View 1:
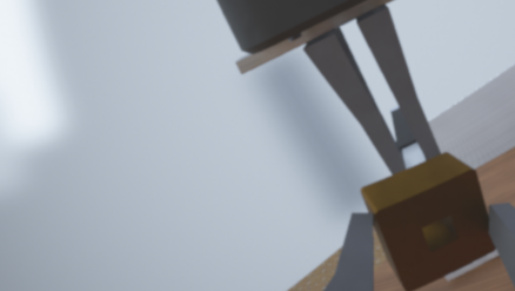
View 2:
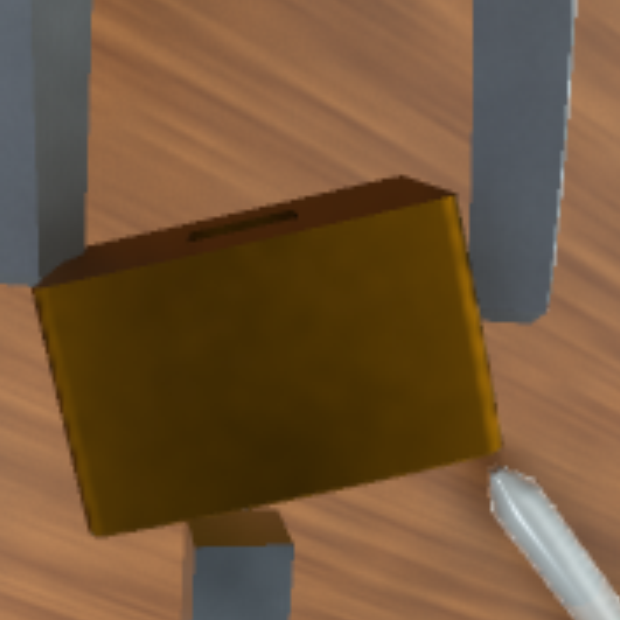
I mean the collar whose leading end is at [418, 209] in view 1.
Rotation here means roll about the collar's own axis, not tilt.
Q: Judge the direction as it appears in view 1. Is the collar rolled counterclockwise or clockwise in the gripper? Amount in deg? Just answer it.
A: counterclockwise, 17°
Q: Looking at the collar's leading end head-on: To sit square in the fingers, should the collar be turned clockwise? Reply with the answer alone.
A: no
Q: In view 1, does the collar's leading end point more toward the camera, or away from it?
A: away
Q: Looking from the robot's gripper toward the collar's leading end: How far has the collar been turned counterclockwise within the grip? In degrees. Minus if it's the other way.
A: +17
